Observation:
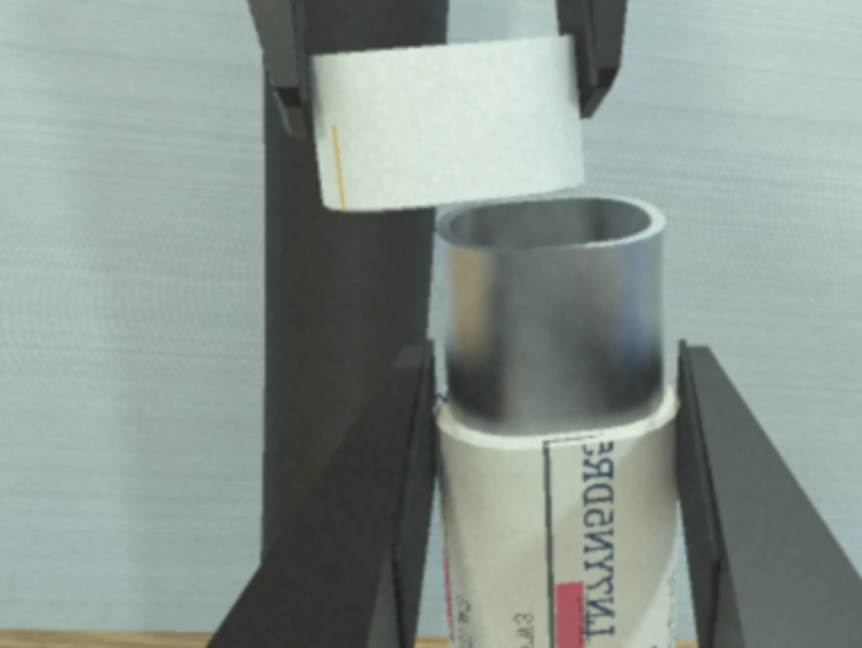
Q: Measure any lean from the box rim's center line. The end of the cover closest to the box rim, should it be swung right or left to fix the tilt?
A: It should be swung left.

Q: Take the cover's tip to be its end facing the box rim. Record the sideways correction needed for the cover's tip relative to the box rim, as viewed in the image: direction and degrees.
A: Left, 3°

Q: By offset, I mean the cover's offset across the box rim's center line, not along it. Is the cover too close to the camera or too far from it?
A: Too close

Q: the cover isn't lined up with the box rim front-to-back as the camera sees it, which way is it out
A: forward, toward the camera

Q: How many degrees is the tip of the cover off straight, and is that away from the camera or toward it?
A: 10°, toward the camera

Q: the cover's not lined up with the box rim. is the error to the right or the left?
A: to the left
